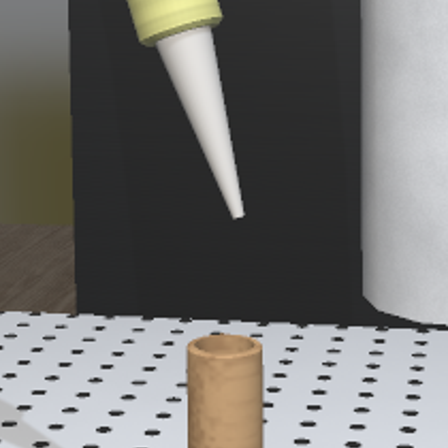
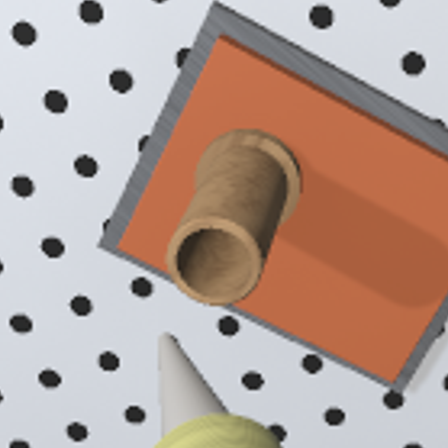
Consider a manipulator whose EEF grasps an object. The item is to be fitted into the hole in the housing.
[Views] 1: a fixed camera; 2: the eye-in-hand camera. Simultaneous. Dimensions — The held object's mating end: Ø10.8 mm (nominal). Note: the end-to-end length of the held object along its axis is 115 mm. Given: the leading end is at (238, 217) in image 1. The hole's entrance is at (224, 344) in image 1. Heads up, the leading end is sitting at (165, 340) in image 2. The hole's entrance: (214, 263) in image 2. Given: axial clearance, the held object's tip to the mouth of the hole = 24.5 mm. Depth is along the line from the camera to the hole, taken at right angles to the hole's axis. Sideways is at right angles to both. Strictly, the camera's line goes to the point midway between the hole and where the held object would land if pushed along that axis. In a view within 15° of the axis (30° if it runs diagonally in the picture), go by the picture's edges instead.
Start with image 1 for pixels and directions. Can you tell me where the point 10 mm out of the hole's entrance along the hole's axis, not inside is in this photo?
(224, 292)

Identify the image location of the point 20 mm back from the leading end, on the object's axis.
(207, 114)

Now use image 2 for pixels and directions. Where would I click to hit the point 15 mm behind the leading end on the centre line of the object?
(183, 390)

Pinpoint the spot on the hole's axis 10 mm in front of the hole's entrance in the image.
(202, 289)

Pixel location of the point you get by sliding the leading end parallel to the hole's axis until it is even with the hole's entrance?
(197, 270)

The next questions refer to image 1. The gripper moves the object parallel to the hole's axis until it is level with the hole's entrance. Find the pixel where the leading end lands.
(239, 344)

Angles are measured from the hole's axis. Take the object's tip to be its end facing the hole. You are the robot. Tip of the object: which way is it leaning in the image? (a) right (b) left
a

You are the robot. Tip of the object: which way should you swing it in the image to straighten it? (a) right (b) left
b

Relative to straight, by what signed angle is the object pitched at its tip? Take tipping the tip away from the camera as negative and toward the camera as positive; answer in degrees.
+10°

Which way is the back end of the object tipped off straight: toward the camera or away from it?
The back end is tipped away from the camera.

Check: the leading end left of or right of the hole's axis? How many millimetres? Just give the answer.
2.8 mm right

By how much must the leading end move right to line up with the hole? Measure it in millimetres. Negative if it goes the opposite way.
-2.8

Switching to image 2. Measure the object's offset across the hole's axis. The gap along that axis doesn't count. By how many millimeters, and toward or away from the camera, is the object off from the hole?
2.2 mm away from the camera.

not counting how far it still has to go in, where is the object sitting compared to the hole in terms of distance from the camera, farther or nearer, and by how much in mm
farther, 2.2 mm
